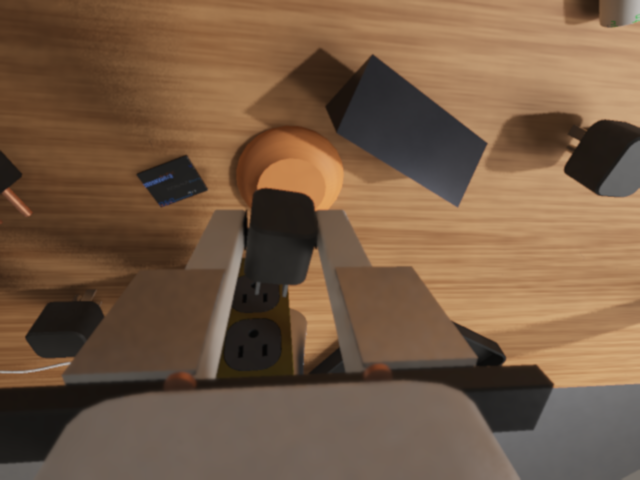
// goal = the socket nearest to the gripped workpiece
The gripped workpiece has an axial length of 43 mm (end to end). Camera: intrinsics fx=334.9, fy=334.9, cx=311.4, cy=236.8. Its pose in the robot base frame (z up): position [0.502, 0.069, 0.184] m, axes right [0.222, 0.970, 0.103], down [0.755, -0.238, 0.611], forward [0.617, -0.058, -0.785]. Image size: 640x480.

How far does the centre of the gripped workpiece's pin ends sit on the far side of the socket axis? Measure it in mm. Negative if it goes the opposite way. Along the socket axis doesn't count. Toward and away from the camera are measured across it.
2.3
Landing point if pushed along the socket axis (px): x=272, y=336
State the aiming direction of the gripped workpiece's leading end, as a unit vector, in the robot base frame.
[0.91, -0.42, 0.00]
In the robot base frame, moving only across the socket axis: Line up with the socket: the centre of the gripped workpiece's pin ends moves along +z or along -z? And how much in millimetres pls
+z, 3.0 mm
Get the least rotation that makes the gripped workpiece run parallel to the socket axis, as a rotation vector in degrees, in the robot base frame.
[0, 0, 9]
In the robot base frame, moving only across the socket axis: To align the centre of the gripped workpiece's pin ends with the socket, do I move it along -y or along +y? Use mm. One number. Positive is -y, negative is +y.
10.3
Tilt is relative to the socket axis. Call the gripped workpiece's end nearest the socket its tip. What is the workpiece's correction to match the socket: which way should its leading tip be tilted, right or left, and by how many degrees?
Right, 8.9 degrees
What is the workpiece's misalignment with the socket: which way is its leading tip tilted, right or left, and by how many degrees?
Left, 8.9 degrees
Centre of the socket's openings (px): x=253, y=342
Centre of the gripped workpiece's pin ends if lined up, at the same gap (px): x=248, y=288
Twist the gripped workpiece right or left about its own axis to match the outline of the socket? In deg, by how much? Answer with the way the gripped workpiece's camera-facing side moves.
Right, 1.5°
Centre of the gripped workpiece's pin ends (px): x=270, y=283
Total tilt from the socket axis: 8.9°
